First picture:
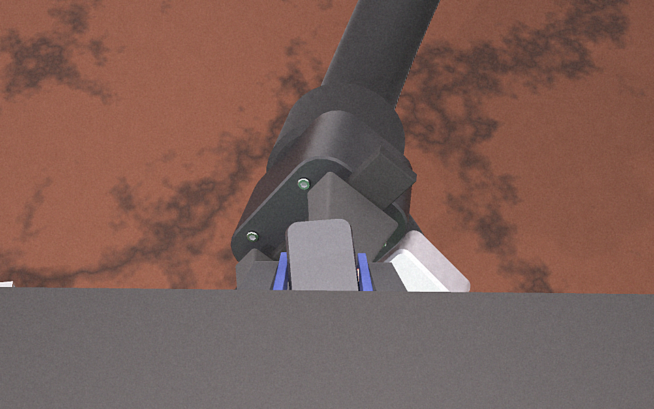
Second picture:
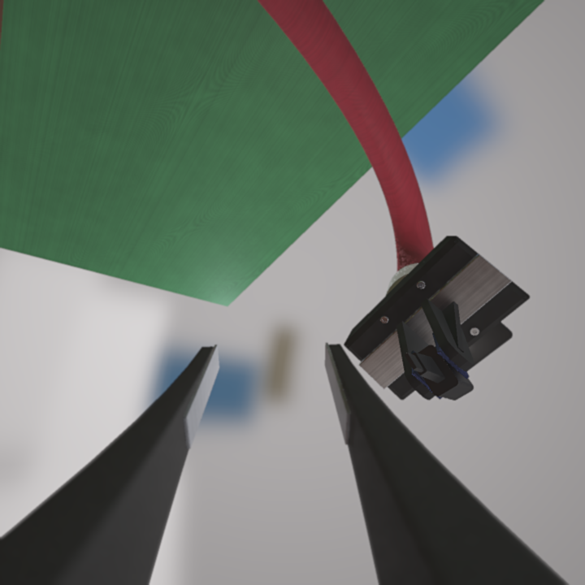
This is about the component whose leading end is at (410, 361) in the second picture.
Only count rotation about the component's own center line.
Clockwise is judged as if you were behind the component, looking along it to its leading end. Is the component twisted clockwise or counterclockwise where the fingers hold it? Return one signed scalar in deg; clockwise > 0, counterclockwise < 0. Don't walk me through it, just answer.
-6

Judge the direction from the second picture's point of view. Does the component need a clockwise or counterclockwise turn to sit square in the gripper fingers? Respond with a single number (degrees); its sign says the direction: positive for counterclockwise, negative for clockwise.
6

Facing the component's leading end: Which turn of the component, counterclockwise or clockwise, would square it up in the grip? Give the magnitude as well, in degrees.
6° counterclockwise

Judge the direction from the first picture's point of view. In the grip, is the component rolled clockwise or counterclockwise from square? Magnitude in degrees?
6° counterclockwise
